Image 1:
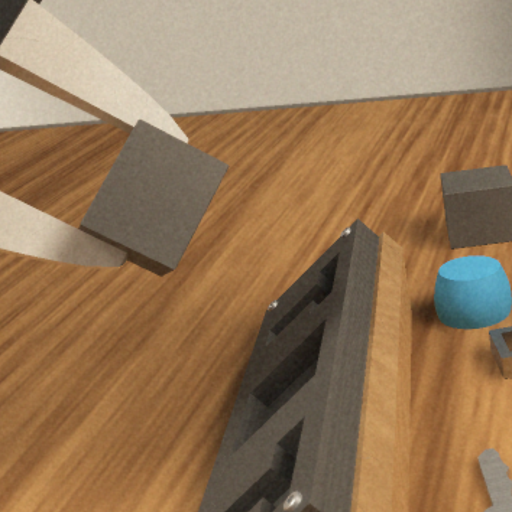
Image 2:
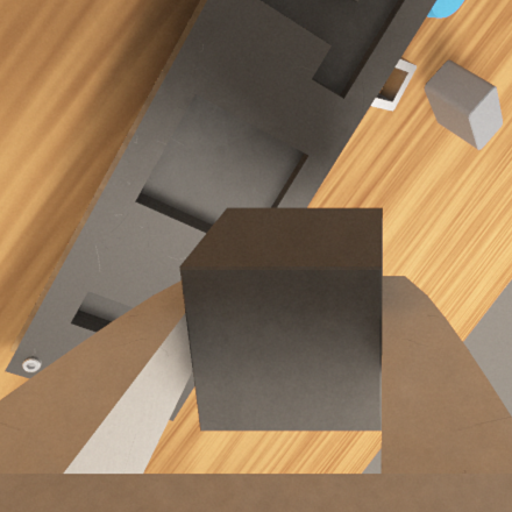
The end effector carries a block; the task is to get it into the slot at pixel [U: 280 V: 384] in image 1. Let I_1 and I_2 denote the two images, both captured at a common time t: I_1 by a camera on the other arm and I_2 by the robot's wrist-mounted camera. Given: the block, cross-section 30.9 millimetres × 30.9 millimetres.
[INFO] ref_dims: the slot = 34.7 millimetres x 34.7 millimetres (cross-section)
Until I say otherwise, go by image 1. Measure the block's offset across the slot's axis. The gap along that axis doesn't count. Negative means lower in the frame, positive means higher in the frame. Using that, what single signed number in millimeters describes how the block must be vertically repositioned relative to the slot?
-19.4 mm
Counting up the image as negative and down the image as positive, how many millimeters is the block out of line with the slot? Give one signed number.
-19.4 mm
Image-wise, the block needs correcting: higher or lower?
Lower
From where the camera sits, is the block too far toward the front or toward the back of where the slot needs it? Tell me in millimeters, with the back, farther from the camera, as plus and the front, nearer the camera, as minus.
-3.4 mm
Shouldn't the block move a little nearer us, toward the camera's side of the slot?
No
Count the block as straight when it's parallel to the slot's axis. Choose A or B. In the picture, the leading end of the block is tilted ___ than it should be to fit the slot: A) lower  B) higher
B
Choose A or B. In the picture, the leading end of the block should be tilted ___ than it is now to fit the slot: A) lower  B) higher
A
